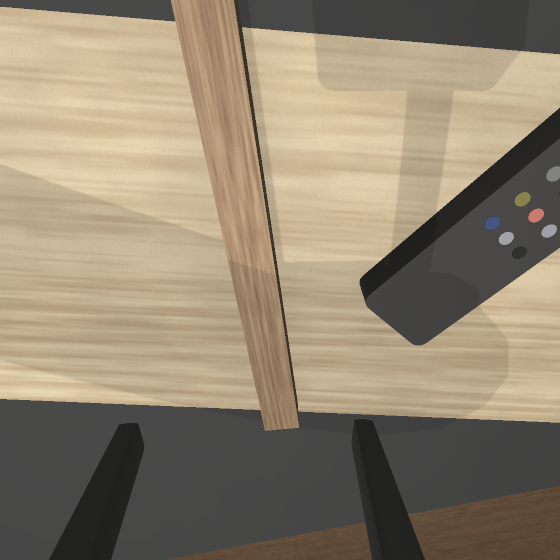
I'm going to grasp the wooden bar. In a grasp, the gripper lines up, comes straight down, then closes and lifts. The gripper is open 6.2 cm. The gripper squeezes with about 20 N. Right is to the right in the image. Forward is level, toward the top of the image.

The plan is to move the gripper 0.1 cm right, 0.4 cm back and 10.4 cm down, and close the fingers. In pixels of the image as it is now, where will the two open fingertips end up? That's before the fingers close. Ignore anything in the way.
(199, 268) and (321, 266)

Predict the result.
It's held firmly, and lifts cleanly.
